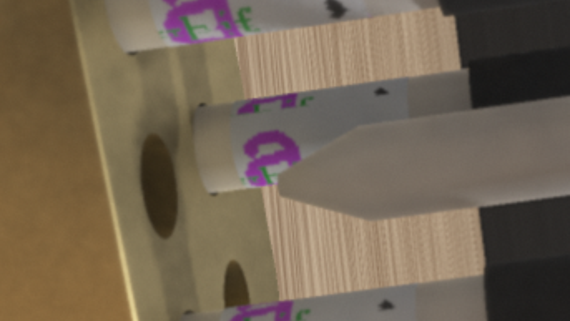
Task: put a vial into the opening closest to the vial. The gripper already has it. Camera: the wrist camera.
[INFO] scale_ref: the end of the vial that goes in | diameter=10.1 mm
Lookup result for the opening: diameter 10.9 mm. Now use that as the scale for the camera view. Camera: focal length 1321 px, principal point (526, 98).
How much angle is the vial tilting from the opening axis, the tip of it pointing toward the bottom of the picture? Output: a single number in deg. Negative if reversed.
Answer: 0

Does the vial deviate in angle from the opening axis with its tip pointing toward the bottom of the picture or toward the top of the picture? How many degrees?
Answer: 0°

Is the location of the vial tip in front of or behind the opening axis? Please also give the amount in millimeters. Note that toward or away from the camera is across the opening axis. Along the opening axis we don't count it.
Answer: Behind, 5.6 mm

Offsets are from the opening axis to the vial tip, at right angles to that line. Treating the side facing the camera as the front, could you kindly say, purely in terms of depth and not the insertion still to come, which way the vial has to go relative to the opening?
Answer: Toward the front

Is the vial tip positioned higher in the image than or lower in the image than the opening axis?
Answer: Lower

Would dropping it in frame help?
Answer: No

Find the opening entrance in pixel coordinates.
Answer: (159, 185)

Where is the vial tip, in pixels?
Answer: (280, 185)

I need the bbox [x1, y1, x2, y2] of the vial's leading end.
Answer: [277, 173, 283, 197]

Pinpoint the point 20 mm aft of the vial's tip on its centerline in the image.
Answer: (467, 159)

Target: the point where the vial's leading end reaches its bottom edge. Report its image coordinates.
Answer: (281, 197)

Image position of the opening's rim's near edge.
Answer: (141, 188)

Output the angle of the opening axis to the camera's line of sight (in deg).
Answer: 71°

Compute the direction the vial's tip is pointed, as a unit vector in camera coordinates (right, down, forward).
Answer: [-0.99, 0.14, 0.05]

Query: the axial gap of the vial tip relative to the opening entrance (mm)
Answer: 11.0 mm

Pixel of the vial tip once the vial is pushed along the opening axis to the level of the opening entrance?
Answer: (179, 199)

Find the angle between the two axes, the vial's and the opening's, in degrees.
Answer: 0°
